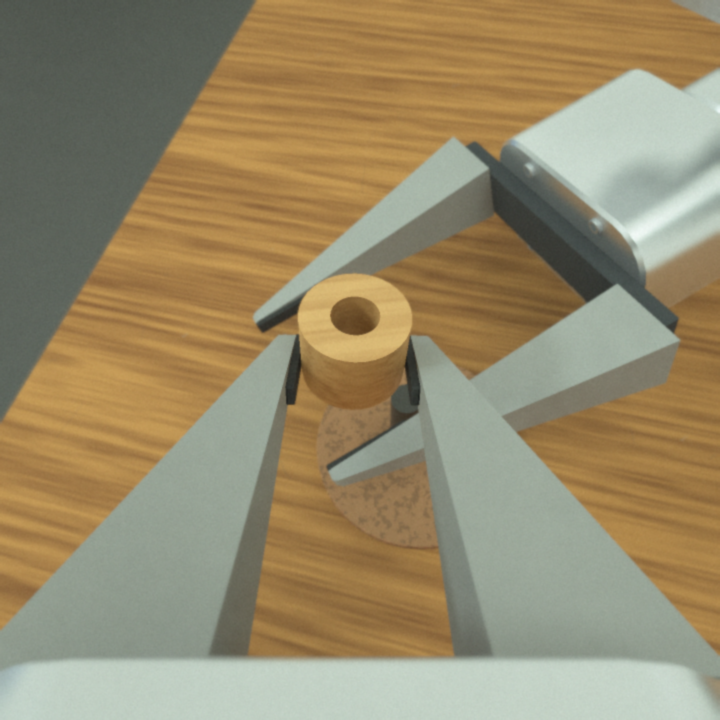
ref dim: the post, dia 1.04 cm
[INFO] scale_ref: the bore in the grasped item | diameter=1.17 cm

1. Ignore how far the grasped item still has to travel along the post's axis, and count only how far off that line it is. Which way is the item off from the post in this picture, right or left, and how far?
Left, 15.6 mm

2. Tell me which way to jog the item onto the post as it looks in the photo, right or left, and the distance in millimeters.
Right, 15.6 millimeters

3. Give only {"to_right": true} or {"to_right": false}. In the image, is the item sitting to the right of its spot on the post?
{"to_right": false}

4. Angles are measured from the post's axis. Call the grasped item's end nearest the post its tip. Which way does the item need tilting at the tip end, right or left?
Right

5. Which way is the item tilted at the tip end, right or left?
Left

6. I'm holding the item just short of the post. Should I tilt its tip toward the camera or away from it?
Away from the camera.

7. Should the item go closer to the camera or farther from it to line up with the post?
Farther

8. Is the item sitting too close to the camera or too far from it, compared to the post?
Too close

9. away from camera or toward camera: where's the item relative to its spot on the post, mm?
toward camera, 8.6 mm
